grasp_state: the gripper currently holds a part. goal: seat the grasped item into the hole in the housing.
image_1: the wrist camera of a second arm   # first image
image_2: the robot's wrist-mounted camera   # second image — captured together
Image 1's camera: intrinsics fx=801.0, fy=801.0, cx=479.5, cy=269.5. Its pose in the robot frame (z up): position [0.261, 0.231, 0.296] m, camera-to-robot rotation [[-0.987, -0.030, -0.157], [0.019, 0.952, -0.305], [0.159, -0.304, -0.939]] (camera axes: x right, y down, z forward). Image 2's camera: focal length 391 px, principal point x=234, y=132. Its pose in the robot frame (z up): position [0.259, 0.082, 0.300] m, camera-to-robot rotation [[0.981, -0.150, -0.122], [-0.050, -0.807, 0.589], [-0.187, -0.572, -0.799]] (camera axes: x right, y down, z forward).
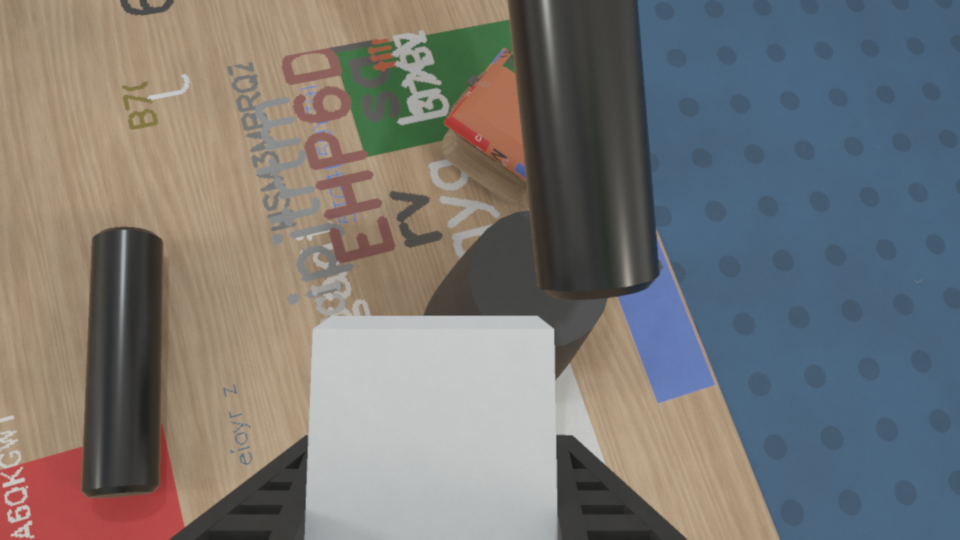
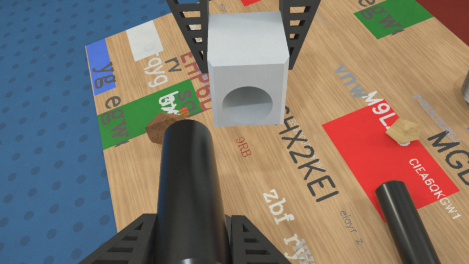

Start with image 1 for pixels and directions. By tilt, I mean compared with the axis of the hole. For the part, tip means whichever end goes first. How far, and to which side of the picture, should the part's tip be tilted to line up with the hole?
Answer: 5.4° to the left

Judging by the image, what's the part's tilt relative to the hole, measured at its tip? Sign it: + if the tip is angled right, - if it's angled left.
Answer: 5.4°

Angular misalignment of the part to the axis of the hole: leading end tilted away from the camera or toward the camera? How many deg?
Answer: 19.7° away

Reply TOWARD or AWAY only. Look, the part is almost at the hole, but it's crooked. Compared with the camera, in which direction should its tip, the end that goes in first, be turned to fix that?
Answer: TOWARD

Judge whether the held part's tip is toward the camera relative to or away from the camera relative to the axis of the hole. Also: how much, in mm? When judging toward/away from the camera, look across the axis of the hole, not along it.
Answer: 12.6 mm away

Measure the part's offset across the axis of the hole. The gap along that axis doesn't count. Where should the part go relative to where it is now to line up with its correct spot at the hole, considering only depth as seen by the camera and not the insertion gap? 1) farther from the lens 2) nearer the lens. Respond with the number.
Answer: 2

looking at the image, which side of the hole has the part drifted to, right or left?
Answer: right
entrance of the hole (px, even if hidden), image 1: x=445, y=333
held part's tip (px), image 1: x=598, y=289
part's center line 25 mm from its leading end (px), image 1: x=586, y=158
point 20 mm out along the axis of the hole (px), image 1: x=446, y=223
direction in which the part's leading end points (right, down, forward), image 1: [0.11, 0.98, 0.15]
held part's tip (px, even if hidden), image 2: x=187, y=139
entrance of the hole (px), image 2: x=247, y=105
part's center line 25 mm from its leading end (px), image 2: x=188, y=168
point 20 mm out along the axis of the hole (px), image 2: x=249, y=137
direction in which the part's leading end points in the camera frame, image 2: [-0.13, -0.46, 0.88]
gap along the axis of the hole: 9.8 mm
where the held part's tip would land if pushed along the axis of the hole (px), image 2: x=188, y=124
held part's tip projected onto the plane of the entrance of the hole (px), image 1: x=600, y=340

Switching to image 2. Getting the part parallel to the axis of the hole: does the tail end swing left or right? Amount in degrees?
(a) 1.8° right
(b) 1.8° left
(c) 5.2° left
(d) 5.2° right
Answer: c

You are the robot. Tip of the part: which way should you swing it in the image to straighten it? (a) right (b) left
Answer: a
